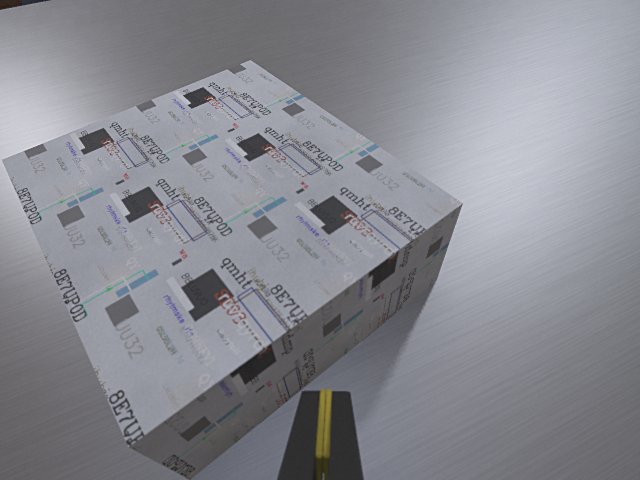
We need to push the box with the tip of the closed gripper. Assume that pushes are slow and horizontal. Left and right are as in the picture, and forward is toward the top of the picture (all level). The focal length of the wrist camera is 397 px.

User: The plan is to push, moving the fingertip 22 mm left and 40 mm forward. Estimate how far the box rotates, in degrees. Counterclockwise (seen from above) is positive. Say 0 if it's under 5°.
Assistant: 0

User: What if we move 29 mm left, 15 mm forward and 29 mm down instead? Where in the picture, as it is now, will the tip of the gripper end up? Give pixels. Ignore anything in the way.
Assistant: [259, 385]

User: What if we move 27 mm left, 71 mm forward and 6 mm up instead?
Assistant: [262, 230]
